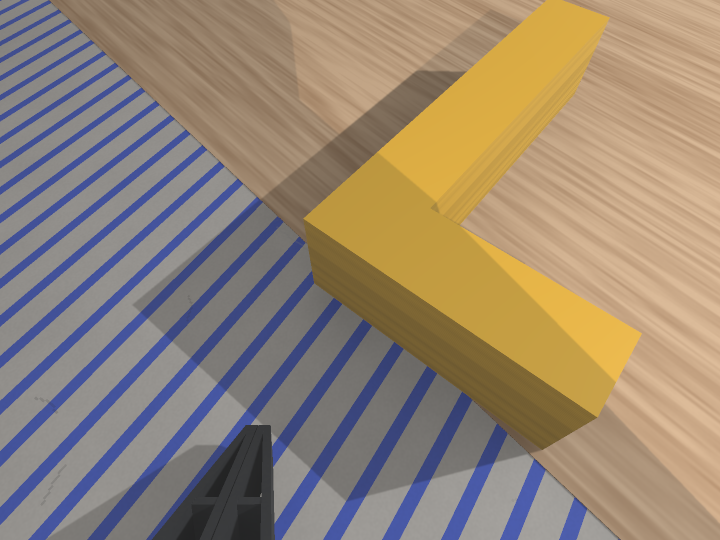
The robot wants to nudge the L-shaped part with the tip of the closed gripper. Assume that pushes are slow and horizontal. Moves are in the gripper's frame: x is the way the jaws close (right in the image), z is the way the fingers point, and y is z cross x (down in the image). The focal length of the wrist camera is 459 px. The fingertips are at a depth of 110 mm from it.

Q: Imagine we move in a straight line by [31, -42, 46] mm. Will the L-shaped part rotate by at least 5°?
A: Yes

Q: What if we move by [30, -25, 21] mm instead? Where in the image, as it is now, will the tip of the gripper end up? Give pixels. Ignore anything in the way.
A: [382, 315]
